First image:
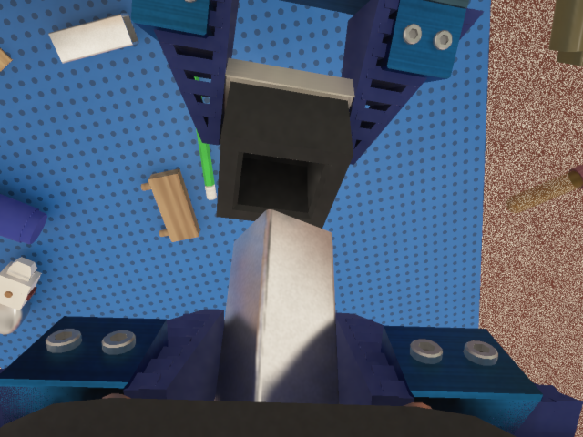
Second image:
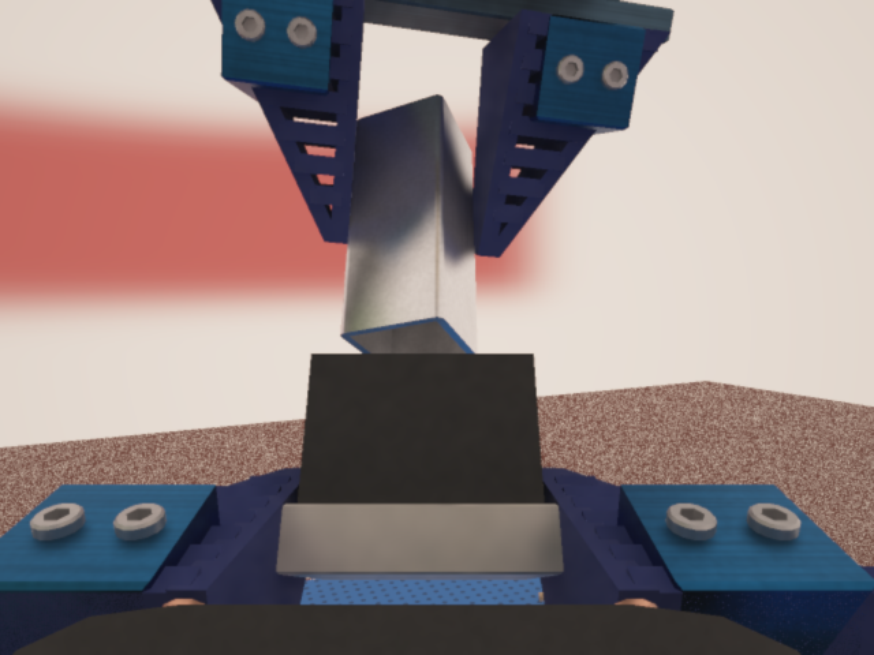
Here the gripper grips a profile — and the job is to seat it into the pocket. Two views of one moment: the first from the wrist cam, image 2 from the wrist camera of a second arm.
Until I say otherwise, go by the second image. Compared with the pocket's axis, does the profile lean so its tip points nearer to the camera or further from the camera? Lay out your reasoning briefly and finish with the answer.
Tip at (411,346)
50 mm back along its center line: (416,139)
If it were straight, that would be at (415,134)
The difference has a component of 4.6 px further from the camera
At about 3.13 px/mm, that's 4.6 / 3.13 = 1.5 mm
Its rear end leans asin(1.5 / 50) = 2° that way, so its tip points nearer to the camera
Answer: Nearer

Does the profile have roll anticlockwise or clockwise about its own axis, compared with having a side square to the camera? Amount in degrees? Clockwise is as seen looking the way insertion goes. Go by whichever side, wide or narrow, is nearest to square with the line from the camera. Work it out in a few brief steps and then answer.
Across its tip, its midline runs from (363,354) to (462,338)
Square to the camera, that would run from (357,345) to (465,347)
So it's rolled about 25° clockwise
Answer: 25 degrees clockwise

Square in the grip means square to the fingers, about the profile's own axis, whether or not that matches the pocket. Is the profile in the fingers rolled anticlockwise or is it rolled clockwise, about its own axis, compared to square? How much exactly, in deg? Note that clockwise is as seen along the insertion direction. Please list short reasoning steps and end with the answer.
Across its tip, its midline runs from (363,354) to (462,338)
Square in the fingers, that would run from (357,343) to (464,350)
So it's rolled about 31° clockwise
Answer: 31 degrees clockwise

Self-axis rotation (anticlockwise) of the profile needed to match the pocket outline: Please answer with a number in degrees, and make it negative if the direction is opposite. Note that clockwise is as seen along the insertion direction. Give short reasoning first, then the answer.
Across its tip, its midline runs from (363,354) to (462,338)
Matched to the pocket, that would run from (357,346) to (465,346)
So it's rolled about 22° clockwise
Answer: 22

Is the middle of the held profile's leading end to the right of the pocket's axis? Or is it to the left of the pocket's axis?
Left

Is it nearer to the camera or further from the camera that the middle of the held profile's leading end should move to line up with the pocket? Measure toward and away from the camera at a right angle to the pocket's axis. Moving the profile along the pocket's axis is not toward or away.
Nearer

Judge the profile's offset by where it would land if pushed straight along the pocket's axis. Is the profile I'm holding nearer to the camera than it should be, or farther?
It's farther than it should be.
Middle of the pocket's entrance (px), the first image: (278,188)
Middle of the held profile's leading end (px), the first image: (282,238)
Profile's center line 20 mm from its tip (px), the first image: (279,309)
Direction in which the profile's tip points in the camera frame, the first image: [0.02, -0.82, 0.58]
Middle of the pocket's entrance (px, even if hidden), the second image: (424,387)
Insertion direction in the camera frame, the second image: [0.00, 0.92, -0.40]
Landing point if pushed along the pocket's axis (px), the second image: (410,401)
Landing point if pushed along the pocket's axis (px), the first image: (283,208)
